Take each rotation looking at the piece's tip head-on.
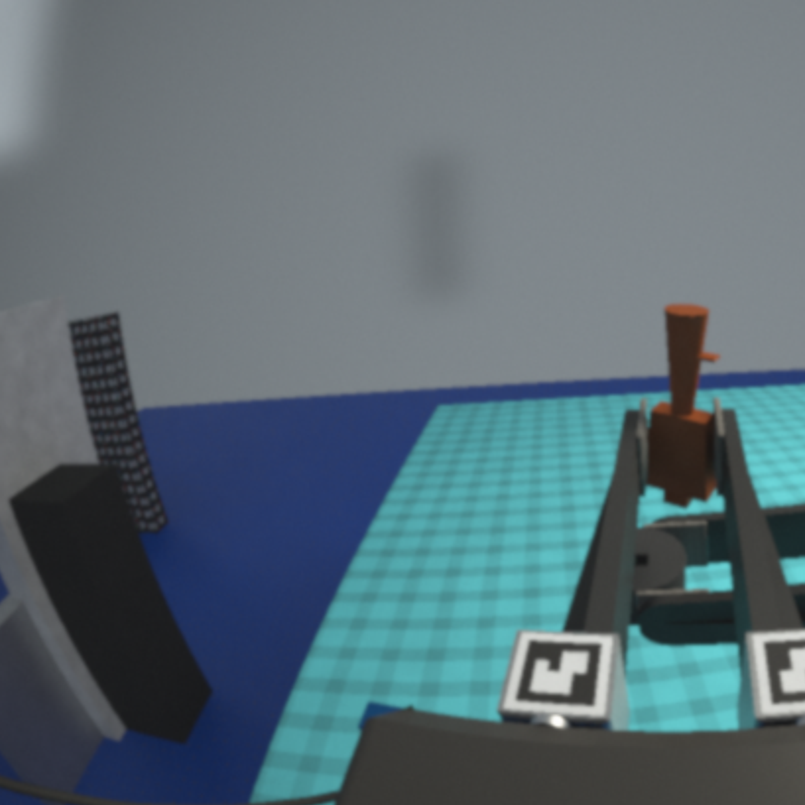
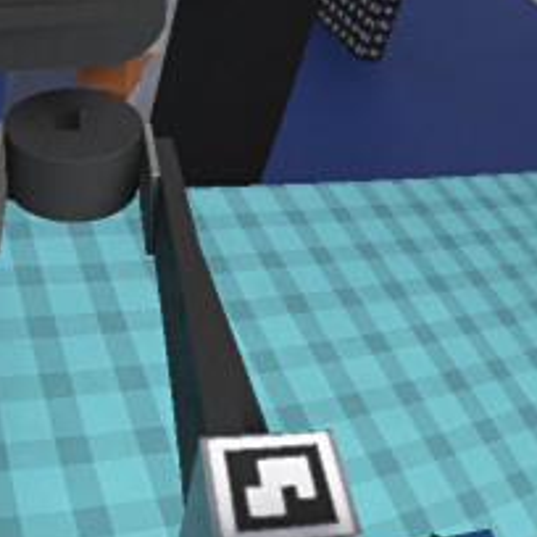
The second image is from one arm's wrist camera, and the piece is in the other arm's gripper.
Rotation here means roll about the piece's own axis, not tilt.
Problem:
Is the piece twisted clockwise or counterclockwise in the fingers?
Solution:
counterclockwise
